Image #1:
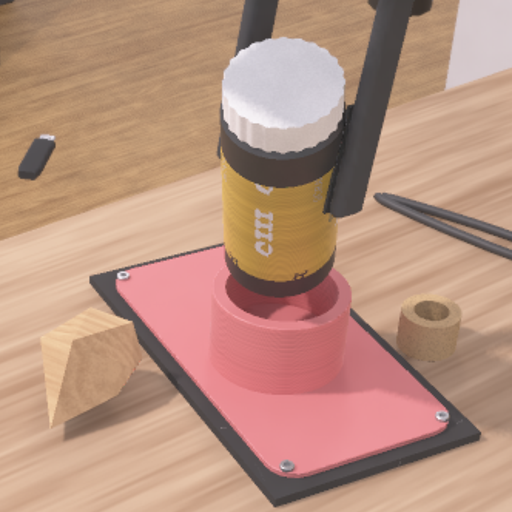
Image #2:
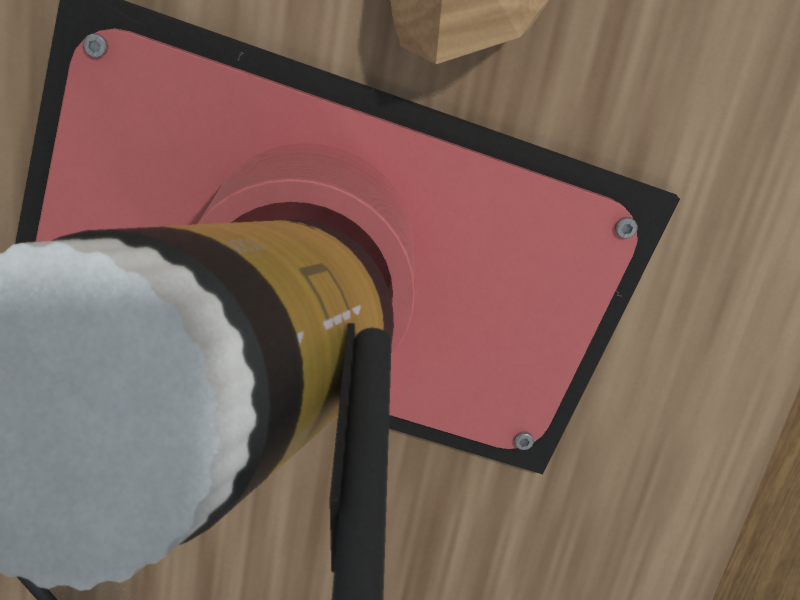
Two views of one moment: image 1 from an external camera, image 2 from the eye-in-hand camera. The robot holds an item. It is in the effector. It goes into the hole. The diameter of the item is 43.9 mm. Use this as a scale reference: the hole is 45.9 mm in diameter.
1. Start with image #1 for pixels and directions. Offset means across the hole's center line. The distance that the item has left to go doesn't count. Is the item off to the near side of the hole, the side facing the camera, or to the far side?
far
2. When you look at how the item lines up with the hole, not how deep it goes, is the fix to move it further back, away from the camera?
No
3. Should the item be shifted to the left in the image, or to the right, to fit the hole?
It should be shifted to the right.
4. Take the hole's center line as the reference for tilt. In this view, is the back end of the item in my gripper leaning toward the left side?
Yes
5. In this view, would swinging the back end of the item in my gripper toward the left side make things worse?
Yes
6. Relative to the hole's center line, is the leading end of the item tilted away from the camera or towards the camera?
away
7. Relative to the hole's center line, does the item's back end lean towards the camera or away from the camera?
towards
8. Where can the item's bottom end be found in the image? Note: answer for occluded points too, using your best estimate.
(279, 255)
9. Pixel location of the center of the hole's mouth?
(282, 289)
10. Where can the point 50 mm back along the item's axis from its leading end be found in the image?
(281, 172)
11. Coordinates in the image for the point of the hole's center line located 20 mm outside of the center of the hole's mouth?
(286, 246)
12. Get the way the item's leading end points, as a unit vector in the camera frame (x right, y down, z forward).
[0.06, 0.50, 0.86]
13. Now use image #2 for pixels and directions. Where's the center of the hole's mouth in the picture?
(296, 293)
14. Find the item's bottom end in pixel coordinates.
(298, 318)
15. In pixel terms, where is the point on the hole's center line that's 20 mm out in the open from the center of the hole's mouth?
(286, 331)
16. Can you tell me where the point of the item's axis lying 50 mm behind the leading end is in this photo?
(208, 355)
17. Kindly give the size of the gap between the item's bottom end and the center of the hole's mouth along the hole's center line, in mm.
15 mm
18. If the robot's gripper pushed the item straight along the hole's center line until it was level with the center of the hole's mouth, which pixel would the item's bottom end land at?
(305, 290)
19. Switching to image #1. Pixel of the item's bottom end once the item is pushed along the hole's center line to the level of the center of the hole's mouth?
(276, 287)
